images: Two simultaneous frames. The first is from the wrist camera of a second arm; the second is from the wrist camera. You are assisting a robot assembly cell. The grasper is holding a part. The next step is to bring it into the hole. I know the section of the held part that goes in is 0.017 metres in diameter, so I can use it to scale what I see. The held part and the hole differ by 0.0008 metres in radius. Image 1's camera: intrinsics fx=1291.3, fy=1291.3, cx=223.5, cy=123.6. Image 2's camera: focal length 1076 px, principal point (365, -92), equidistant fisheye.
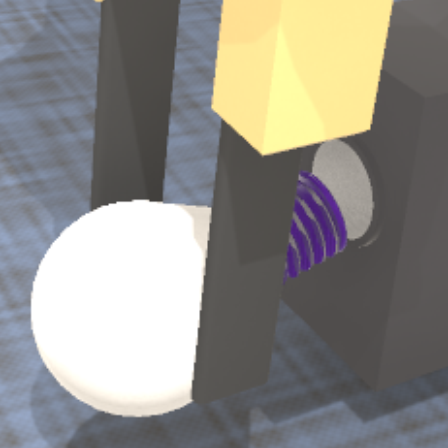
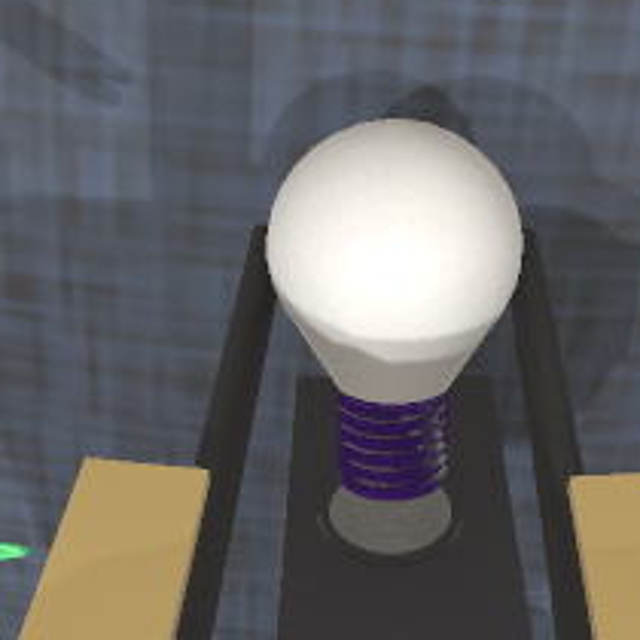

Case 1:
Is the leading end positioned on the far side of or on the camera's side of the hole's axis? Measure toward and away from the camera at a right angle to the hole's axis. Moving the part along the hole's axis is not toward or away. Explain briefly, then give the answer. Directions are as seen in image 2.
Image 2: leading end at (391, 477), hole at (390, 509)
Image 1: leading end at (322, 210), hole at (341, 189)
Let g be the gap along the axis, d the offset away from image 2's camera, and s the offset to the right in image 2
s ≈ 0.0 mm
In image 2 it looks 5.2 mm out along the axis: 0.69 g + 0.72 d = 5.2
In image 1 it looks 2.8 mm across the axis (down is positive): 0.77 d - 0.64 s = 2.8
Solving: g = 3.7 mm, d = 3.6 mm
=> far side
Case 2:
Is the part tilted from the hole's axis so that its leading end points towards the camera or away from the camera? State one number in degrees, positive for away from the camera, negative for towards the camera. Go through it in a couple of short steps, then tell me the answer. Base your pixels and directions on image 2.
If it were straight, the part would be seen about 46° from end-on
It's seen about 61° from end-on
Its back end leans 61 - 46 = 15° away from the camera, so its leading end points towards the camera
=> -15
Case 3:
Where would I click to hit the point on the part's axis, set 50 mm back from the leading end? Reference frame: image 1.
(79, 338)
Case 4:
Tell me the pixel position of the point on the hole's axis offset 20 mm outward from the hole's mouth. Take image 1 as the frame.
(248, 213)
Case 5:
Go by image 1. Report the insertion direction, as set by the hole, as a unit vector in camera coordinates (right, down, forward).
[0.85, -0.19, 0.48]
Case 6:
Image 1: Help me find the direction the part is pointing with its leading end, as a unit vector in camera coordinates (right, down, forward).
[0.85, -0.41, 0.34]
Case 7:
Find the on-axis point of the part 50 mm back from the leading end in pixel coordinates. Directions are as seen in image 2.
(395, 167)
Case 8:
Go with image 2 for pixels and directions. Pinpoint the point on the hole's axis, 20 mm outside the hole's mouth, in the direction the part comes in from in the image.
(393, 415)
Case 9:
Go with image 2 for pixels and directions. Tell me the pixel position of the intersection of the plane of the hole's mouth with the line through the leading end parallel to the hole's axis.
(390, 493)
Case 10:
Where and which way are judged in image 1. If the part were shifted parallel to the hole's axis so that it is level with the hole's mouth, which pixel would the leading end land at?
(338, 205)
